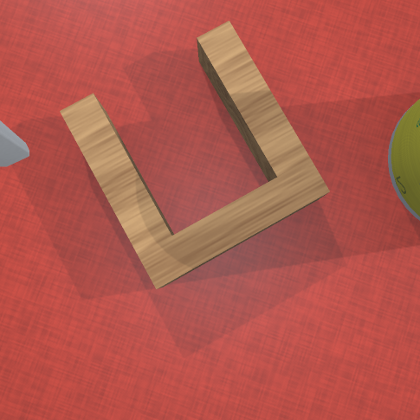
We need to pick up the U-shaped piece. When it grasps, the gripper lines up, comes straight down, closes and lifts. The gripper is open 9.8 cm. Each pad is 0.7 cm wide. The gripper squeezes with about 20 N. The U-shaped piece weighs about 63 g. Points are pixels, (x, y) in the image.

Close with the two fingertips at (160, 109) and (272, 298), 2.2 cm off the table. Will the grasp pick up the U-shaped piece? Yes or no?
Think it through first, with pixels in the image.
Way in: clear.
The fingers overlap it by 0.5 cm from their tips.
Width at the pads: 1.6 cm
Once gripped, the pads press on it head-on.
Weight: about 63 g
Center of mass: (203, 172), 2.9 cm horizontally from the middle of where it's gripped
The pads can hold that.
Answer: Yes
